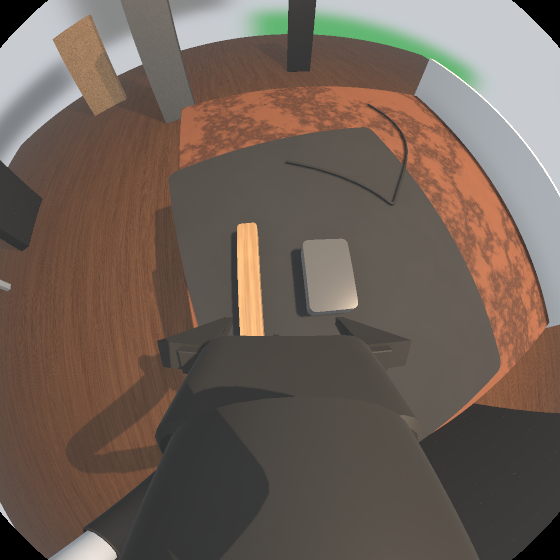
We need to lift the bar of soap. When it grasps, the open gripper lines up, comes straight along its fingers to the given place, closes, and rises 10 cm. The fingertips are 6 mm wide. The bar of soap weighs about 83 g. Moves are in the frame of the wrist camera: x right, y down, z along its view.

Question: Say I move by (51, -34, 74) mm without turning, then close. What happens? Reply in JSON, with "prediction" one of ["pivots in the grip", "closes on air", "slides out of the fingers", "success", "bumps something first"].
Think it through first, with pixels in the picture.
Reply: Open fingertips: (294, 276) and (363, 276)
Their height above the table: 28 mm
Way in: clear.
Between the pads: nothing. They close 2 mm short of it.
Answer: {"prediction": "closes on air"}
